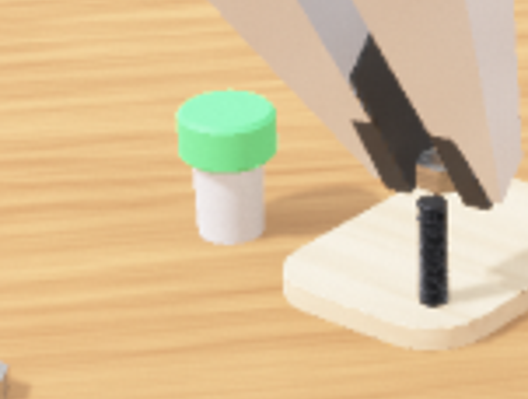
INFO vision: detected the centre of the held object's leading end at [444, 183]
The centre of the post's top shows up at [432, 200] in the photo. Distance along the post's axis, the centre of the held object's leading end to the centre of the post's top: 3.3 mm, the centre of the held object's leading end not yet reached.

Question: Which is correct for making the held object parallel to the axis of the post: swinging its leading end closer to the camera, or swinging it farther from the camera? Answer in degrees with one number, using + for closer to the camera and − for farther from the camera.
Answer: -1
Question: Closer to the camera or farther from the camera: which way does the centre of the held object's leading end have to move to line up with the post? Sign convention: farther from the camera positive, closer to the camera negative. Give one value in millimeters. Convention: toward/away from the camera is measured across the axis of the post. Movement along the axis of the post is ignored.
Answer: -0.3
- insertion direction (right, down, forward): [0.01, 0.91, 0.41]
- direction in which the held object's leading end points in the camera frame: [0.04, 0.92, 0.40]
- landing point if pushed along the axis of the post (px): [445, 199]
